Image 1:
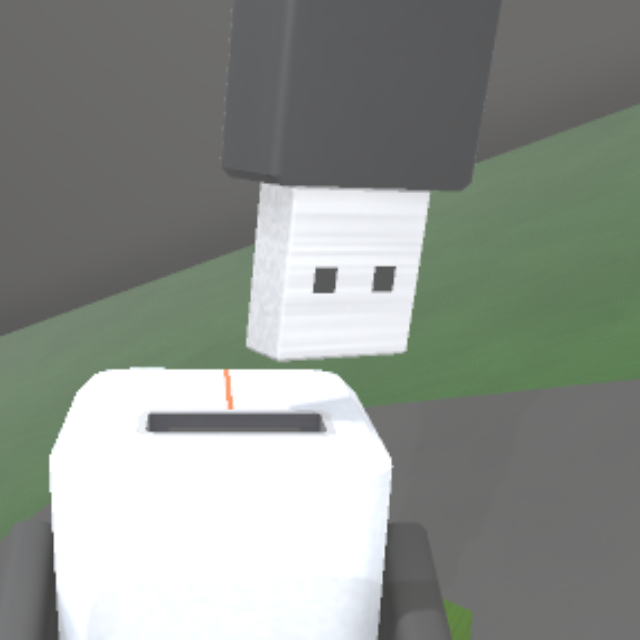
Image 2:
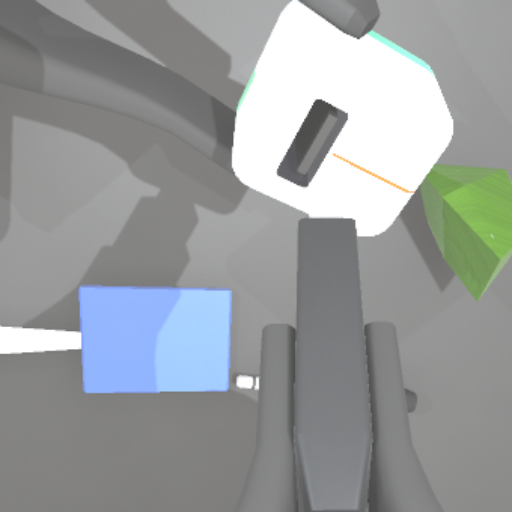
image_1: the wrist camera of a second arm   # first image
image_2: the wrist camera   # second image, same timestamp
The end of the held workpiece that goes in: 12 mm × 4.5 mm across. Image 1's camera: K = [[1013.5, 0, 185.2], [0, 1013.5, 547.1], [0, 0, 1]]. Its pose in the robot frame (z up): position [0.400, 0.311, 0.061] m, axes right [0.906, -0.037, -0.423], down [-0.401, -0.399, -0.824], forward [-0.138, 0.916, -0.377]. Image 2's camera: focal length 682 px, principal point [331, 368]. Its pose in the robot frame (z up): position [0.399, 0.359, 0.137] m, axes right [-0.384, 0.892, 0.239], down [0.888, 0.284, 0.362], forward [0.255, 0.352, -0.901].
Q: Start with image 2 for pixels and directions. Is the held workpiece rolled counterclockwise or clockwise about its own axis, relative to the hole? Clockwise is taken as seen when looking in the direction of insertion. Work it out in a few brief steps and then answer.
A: Across its tip, its midline runs from [309, 216] to [340, 216]
Matched to the hole, that would run from [311, 210] to [338, 222]
So it's rolled about 29° counterclockwise
Answer: Counterclockwise
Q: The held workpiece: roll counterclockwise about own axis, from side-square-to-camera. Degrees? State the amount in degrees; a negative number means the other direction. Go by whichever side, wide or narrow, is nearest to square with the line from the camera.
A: -1
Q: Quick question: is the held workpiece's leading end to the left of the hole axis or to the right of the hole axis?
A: Right
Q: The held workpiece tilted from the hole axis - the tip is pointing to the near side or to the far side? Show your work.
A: If it were straight, the held workpiece would be seen about 32° from end-on
It's seen about 36° from end-on
Its back end leans 36 - 32 = 4° to the far side, so its tip points to the near side
Answer: Near side
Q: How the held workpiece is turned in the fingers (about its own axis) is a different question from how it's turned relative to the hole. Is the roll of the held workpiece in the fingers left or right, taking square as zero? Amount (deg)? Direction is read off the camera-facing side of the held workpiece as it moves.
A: 0°
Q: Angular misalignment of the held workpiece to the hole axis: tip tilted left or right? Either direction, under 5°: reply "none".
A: none
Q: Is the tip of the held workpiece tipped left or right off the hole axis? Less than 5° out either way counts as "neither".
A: neither
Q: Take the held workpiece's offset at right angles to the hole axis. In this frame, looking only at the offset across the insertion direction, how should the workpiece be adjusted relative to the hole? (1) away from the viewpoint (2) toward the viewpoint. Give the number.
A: 2
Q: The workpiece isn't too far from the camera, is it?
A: Yes, it is.
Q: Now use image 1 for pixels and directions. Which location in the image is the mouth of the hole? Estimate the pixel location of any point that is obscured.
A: [235, 422]
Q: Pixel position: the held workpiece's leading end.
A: [326, 351]
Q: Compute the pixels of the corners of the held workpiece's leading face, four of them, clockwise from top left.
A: [244, 348], [370, 341], [407, 354], [277, 362]
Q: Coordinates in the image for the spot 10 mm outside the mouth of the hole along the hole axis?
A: [238, 280]
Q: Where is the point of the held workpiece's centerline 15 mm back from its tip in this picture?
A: [353, 138]
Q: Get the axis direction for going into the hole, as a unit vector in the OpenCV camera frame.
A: [0.00, 0.92, 0.40]
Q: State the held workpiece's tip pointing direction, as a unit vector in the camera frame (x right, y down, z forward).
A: [-0.07, 0.91, 0.40]
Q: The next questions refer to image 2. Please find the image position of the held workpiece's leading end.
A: [325, 216]
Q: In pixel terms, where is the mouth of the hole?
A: [311, 145]
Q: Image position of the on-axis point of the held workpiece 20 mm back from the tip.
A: [328, 311]
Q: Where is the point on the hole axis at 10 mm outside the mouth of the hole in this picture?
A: [314, 181]
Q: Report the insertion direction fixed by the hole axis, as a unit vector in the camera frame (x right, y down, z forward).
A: [-0.05, -0.70, 0.71]
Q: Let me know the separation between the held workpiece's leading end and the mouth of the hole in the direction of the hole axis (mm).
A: 3.9
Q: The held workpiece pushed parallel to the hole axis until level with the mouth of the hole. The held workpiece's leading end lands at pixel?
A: [324, 202]
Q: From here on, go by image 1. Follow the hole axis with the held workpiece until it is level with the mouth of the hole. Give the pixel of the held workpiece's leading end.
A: [323, 400]
